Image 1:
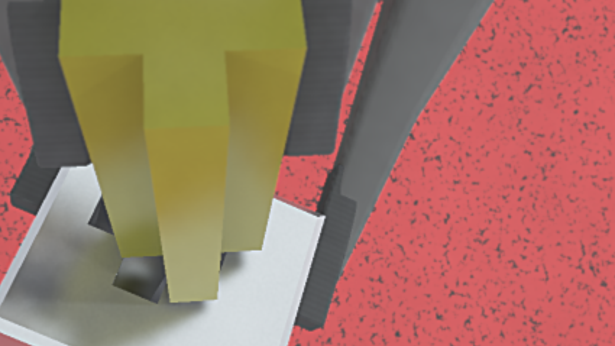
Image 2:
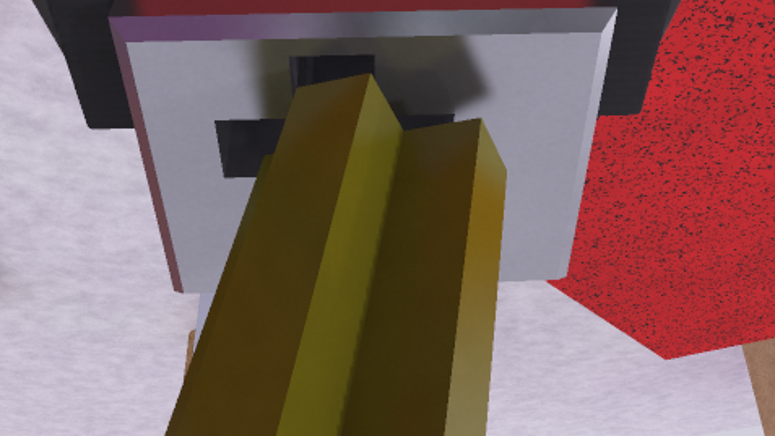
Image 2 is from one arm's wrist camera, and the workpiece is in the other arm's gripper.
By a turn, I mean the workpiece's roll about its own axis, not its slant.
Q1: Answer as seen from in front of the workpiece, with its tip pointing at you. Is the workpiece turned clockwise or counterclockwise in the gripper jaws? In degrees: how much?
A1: 0 degrees
